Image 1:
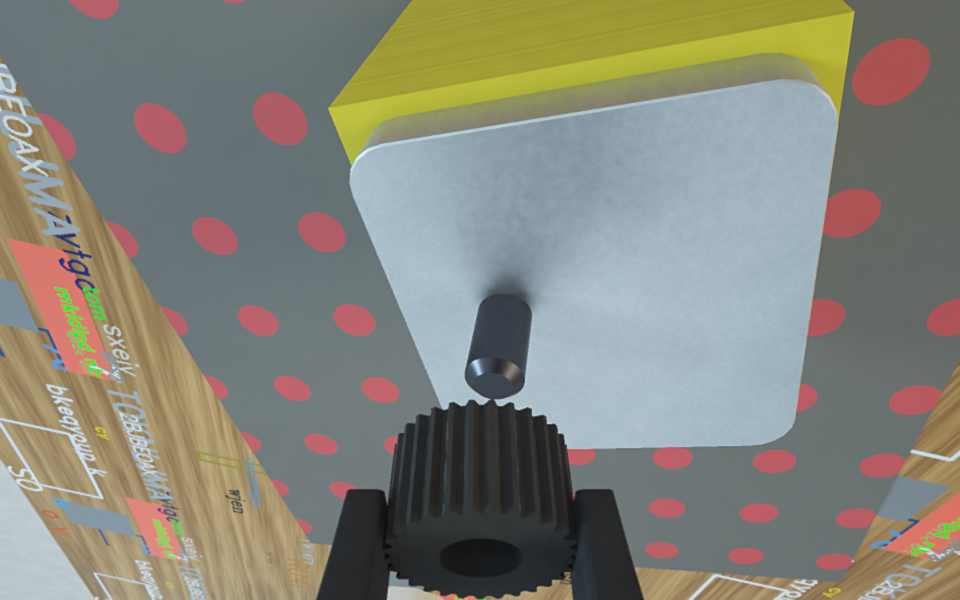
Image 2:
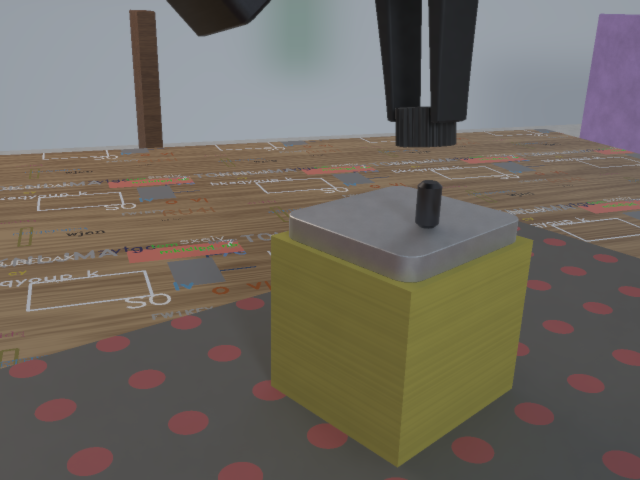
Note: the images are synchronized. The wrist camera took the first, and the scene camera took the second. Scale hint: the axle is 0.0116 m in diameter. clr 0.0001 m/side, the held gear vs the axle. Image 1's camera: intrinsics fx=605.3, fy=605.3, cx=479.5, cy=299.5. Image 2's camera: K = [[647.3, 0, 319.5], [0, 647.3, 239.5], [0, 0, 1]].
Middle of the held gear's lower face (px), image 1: [480, 453]
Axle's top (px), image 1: [493, 386]
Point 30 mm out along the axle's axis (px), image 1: [468, 537]
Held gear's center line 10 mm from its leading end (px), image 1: [480, 511]
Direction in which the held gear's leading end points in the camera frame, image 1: [0.00, -0.67, 0.74]
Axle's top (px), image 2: [430, 181]
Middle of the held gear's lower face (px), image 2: [425, 145]
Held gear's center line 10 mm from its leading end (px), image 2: [425, 122]
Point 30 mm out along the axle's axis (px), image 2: [435, 118]
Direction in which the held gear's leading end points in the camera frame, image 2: [0.04, 0.98, 0.22]
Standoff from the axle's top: 0.0179 m
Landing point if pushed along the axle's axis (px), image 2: [422, 182]
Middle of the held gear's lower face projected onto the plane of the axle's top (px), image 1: [494, 370]
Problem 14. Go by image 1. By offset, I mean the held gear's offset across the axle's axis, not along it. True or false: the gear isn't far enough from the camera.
True
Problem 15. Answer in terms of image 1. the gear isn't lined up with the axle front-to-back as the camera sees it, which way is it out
forward, toward the camera
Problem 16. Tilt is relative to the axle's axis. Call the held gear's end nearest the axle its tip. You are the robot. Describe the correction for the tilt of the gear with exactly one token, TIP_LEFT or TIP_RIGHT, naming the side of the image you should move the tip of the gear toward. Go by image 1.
TIP_RIGHT
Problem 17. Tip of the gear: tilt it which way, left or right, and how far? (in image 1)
8.1° to the right
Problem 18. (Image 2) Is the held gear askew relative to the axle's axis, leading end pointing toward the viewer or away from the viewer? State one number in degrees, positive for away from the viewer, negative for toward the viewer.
-6.5
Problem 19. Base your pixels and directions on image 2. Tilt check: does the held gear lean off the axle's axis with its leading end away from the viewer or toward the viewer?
Toward
